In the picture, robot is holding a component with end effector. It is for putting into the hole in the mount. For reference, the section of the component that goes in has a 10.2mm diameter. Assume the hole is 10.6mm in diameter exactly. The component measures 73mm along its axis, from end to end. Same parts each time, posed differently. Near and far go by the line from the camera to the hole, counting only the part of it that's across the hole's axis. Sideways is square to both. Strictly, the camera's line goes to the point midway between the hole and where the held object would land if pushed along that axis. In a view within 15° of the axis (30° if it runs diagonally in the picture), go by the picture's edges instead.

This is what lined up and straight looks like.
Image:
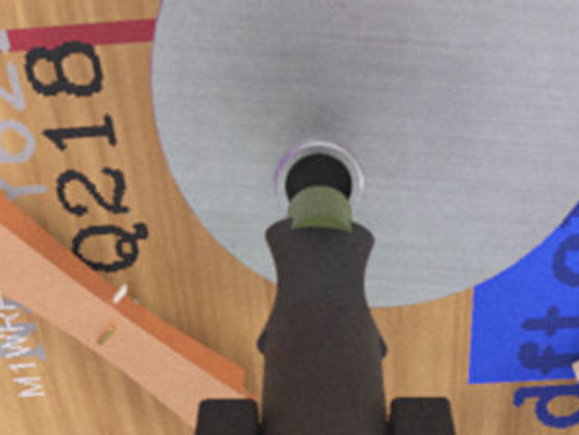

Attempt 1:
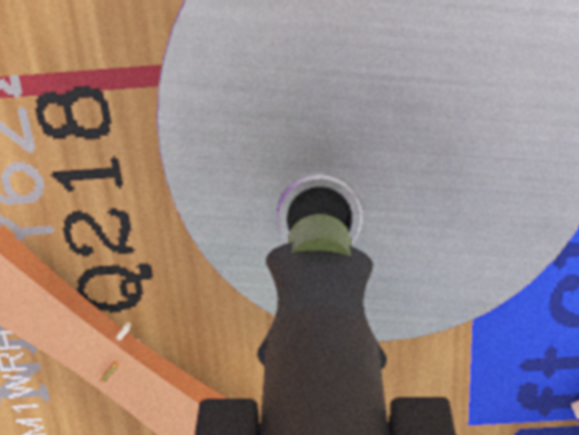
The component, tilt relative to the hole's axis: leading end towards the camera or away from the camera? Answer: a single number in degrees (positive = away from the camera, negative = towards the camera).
0.0

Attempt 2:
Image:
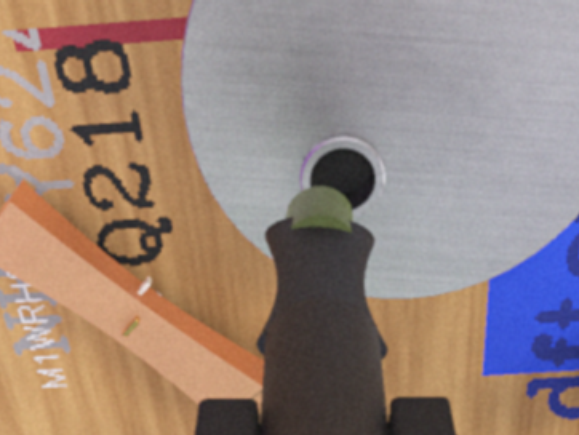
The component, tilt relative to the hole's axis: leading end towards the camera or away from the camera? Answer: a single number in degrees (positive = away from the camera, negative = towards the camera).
0.0

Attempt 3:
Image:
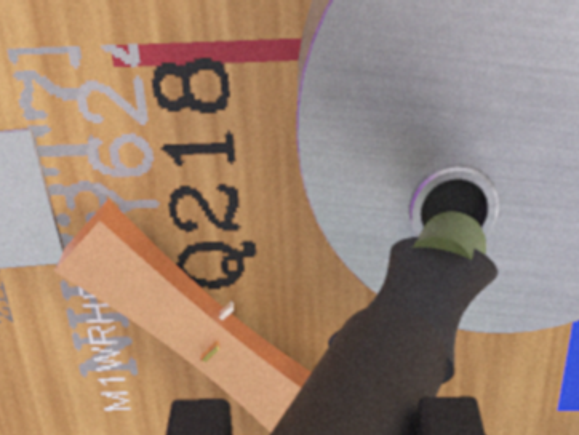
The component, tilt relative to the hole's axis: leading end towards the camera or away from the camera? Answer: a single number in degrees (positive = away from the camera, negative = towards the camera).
+9.1
